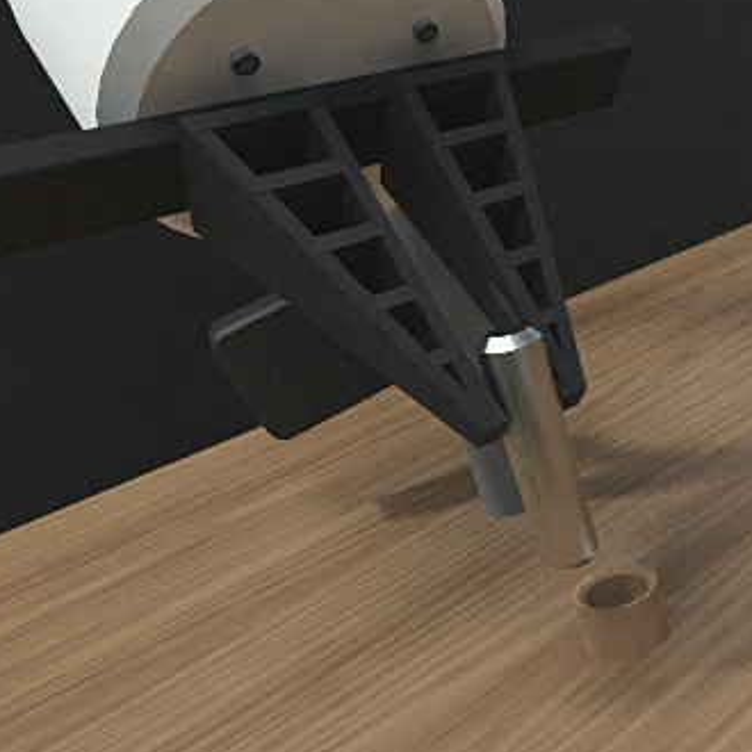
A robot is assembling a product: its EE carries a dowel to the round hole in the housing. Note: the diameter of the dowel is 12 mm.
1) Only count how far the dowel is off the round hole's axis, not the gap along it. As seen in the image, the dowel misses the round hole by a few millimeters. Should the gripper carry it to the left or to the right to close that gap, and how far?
To the right, 7 mm
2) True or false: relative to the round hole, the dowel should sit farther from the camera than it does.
True
